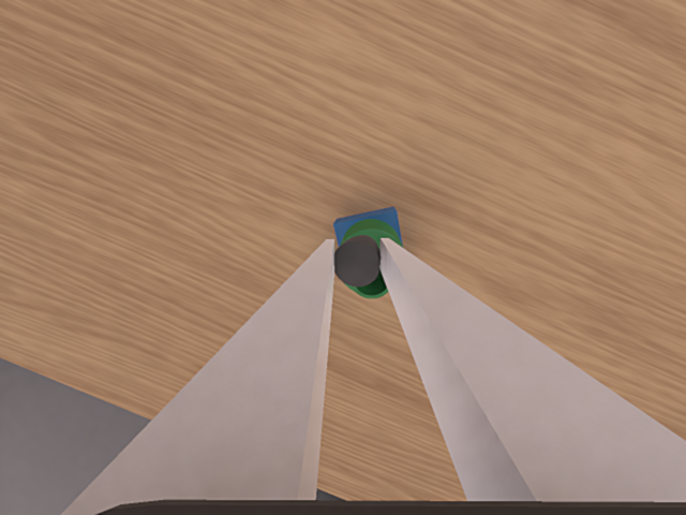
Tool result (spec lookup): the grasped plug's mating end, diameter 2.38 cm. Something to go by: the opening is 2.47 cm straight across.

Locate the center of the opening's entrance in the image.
(371, 279)

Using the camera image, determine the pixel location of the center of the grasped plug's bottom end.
(363, 249)

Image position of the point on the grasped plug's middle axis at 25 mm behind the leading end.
(356, 263)

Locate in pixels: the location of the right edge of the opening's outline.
(389, 279)

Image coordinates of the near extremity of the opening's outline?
(371, 262)

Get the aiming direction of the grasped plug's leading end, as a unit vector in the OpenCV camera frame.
[0.24, -0.30, 0.92]

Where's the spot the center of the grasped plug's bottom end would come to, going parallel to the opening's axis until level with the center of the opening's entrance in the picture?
(363, 243)

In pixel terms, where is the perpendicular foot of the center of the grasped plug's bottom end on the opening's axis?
(371, 287)

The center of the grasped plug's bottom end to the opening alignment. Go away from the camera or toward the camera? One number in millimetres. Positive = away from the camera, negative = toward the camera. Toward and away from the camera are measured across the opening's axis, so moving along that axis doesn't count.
25.4

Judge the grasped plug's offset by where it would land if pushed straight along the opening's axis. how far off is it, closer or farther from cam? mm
closer, 25.4 mm

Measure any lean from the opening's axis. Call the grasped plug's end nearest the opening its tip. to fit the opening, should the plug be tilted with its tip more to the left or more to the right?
left

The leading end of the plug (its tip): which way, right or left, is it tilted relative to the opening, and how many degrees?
Right, 8°

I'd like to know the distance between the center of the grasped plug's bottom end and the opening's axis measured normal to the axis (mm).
26.0 mm
